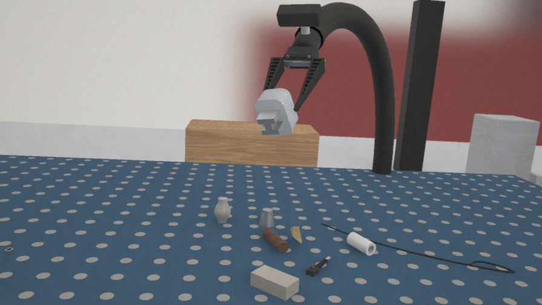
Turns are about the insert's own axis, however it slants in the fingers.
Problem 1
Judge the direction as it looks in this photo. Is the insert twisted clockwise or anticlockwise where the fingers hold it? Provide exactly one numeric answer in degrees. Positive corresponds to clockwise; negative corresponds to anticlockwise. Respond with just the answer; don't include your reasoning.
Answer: -12
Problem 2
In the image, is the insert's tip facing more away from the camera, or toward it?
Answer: toward
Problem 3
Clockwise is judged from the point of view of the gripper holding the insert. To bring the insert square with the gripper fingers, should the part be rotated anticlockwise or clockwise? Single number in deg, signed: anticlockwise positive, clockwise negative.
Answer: 12
